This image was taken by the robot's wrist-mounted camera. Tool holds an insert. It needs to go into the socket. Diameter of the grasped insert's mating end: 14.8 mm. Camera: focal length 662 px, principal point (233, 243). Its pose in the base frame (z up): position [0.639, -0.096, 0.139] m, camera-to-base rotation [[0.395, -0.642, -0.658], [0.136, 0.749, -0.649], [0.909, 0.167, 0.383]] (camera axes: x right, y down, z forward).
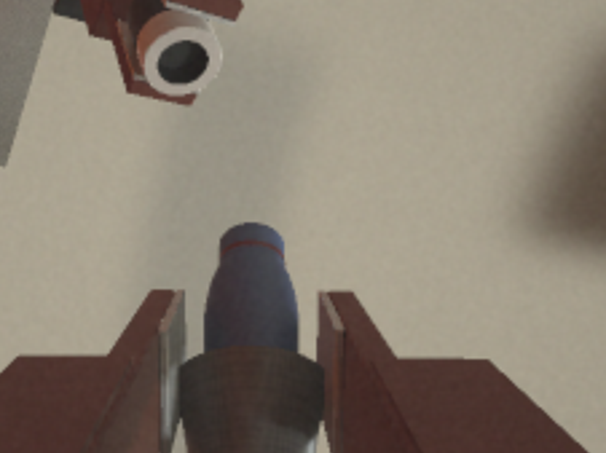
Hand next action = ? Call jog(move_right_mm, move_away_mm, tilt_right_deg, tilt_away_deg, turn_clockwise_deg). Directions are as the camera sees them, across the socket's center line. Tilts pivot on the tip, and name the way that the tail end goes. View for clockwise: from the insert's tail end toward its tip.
jog(0.0, 0.0, 16, 7, 0)
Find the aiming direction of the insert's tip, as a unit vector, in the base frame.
[0.08, -0.99, 0.14]
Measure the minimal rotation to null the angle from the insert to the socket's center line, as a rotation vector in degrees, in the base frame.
[17, 1, -4]
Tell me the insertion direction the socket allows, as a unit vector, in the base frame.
[0.00, -0.99, -0.15]
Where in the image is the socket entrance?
(183, 63)
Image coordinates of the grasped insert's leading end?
(251, 243)
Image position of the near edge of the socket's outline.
(175, 42)
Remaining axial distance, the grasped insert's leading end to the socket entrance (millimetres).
67.6 mm
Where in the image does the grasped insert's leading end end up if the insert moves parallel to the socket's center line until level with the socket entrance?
(183, 63)
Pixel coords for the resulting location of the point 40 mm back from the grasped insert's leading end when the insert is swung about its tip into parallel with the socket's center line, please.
(311, 401)
